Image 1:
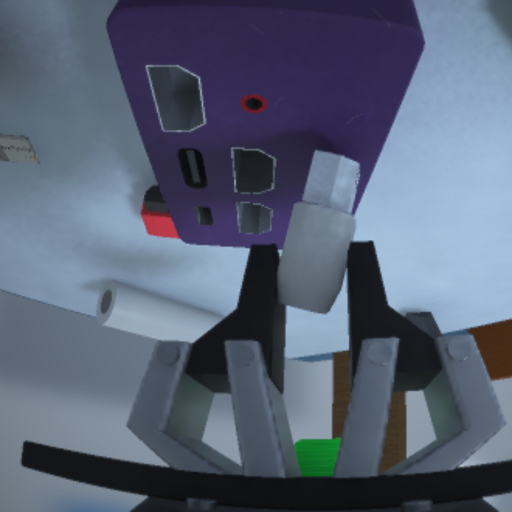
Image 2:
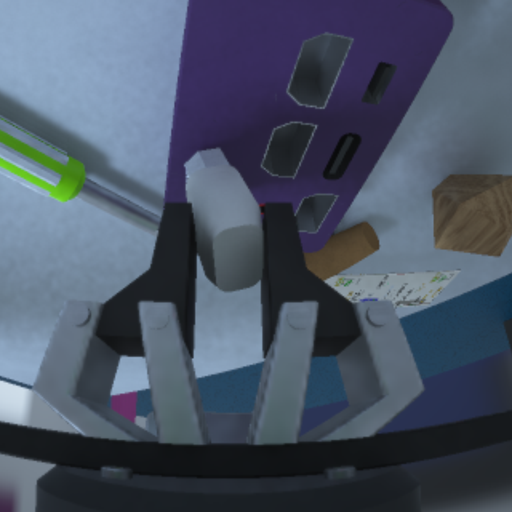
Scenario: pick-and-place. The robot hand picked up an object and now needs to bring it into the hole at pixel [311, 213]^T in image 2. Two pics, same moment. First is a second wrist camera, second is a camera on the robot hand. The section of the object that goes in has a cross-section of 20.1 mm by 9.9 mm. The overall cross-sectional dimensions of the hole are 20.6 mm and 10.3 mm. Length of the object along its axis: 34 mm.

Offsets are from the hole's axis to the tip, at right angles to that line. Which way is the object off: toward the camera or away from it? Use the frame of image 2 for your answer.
Toward the camera, 25.4 mm.
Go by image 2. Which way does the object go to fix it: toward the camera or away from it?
Away from the camera, 25.4 mm.
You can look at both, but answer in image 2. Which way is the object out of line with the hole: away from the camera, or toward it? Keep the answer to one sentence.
It is out of line toward the camera.
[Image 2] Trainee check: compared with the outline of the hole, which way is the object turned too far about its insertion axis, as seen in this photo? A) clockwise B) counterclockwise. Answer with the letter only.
B
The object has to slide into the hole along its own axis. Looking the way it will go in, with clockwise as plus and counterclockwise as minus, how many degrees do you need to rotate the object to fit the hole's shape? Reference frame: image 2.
+10°
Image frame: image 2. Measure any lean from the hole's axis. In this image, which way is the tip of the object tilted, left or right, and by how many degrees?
Left, 16 degrees
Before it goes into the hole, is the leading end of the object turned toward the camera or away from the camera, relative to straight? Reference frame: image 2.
away
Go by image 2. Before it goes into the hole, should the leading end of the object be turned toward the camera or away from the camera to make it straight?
toward
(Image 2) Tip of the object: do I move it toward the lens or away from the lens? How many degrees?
Toward the lens, 17°
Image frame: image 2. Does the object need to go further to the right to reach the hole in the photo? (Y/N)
Y
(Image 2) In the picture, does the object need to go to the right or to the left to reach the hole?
It needs to go to the right.
